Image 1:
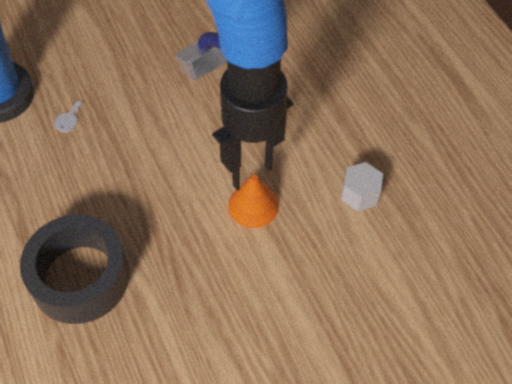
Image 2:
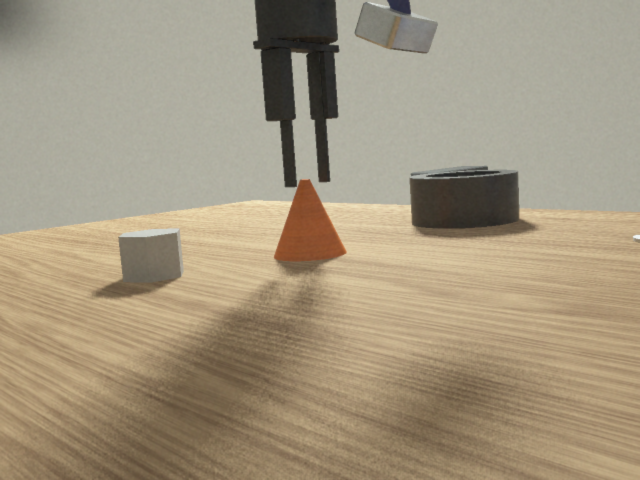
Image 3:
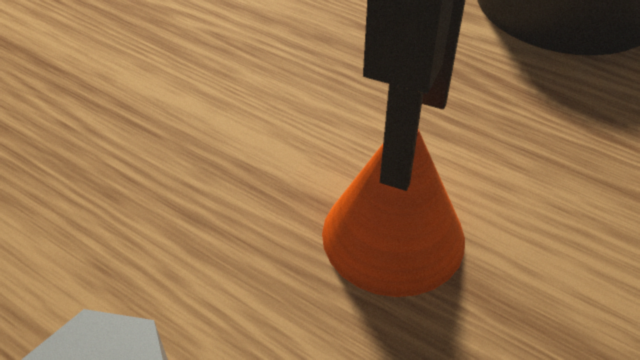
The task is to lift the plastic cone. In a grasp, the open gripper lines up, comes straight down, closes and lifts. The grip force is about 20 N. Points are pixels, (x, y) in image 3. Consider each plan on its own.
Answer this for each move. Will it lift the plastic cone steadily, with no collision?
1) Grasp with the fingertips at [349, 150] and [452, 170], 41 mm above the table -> Yes.
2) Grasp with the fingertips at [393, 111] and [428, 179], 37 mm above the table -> No.
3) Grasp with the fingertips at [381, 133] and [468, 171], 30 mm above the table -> No.
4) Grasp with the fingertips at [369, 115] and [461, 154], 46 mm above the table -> No.
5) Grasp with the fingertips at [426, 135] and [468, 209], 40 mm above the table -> No.
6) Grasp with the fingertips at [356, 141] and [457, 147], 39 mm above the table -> No.
